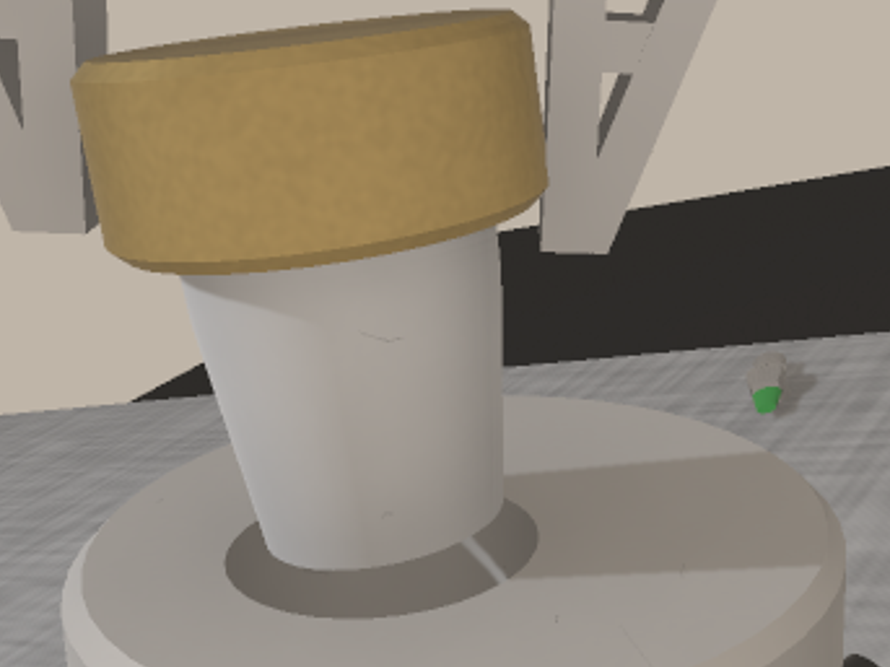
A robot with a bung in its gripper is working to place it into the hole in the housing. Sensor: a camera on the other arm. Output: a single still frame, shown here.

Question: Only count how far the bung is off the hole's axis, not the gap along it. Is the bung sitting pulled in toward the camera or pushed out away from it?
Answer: Pushed out away from the camera, 2 mm.
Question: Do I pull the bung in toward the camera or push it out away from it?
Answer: Pull it in toward the camera, 2 mm.
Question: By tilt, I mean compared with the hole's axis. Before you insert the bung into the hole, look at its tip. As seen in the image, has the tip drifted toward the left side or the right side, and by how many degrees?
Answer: The right side, 6 degrees
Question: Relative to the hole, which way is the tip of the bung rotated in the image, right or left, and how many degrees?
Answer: Right, 6 degrees
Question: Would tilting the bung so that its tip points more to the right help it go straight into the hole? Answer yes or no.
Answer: no
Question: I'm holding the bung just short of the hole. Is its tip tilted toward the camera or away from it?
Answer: Toward the camera.
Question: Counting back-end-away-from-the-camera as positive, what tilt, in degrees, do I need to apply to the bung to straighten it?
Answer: -2 degrees
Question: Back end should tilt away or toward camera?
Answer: toward
